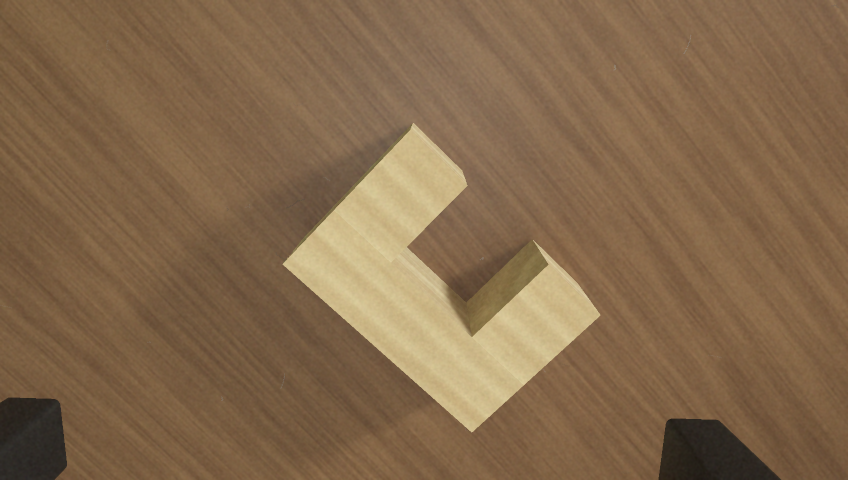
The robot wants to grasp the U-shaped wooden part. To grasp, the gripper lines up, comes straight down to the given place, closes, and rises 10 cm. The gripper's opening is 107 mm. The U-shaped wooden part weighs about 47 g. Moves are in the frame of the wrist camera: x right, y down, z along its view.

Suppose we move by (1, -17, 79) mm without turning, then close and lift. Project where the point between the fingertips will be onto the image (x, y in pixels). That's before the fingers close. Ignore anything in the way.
(391, 304)

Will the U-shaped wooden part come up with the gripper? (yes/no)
no

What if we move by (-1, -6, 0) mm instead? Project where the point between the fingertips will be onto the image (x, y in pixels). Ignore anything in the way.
(358, 412)

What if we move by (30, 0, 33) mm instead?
(506, 399)
